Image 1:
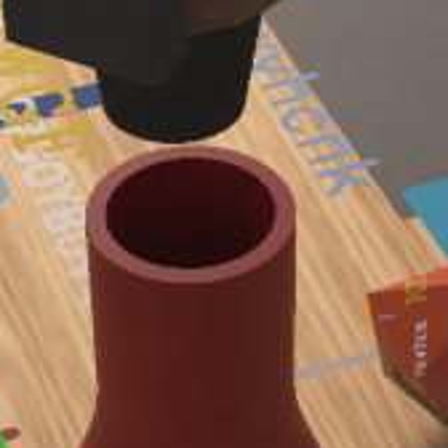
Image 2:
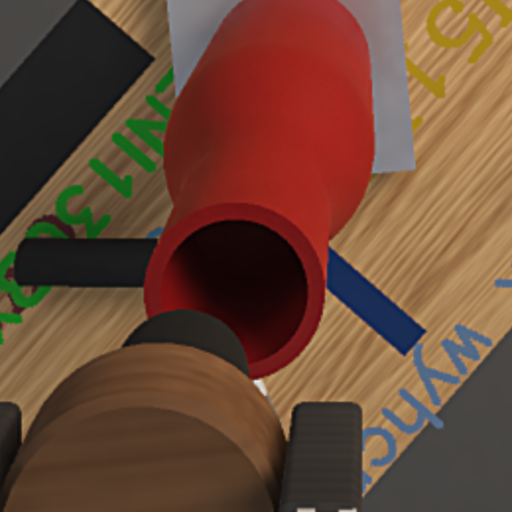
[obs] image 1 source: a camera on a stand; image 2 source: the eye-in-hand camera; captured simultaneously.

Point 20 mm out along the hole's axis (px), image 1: (186, 87)
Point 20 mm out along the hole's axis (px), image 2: (217, 364)
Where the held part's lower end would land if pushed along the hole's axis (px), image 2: (205, 297)
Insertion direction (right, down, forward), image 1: [0.01, 0.80, 0.60]

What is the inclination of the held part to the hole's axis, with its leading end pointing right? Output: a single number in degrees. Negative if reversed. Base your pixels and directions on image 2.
-1
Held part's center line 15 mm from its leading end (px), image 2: (163, 447)
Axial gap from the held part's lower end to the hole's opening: 21.3 mm
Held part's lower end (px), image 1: (174, 99)
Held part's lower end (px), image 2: (181, 375)
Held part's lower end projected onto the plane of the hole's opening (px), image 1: (178, 233)

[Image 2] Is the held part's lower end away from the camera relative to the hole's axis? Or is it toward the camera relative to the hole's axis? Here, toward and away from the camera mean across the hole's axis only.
Away
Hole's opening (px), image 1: (190, 211)
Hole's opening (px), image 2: (234, 292)

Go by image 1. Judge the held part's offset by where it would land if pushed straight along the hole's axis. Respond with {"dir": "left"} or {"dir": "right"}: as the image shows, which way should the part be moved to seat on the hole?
{"dir": "right"}

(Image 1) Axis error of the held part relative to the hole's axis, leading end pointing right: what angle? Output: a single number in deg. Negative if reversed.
-1

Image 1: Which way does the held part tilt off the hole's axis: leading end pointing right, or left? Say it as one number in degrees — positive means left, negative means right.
1
